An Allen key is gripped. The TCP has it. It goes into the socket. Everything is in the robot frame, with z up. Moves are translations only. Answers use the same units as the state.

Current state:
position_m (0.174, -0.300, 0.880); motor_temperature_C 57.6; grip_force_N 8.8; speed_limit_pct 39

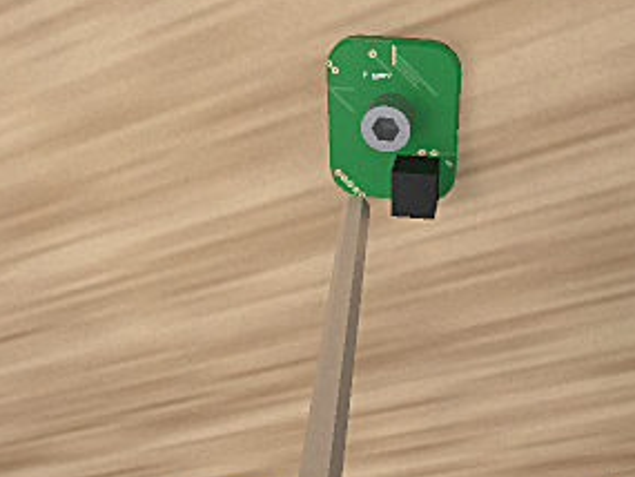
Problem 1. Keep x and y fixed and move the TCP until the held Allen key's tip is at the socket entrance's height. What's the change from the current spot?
(0.000, 0.000, -0.016)
